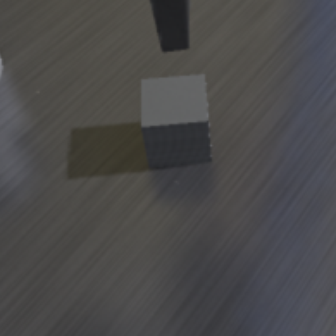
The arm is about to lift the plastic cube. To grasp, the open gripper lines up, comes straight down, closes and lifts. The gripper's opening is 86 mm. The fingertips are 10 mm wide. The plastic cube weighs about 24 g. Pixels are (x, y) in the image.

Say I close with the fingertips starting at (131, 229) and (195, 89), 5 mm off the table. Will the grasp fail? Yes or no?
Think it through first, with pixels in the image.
Way in: clear.
The fingers overlap it by 25 mm from their tips.
Width at the pads: 32 mm
Once gripped, the pads press on it about 15° from head-on.
Weight: about 24 g
Center of mass: (176, 120), 2 mm horizontally from the middle of where it's gripped
The pads can hold that.
Answer: No
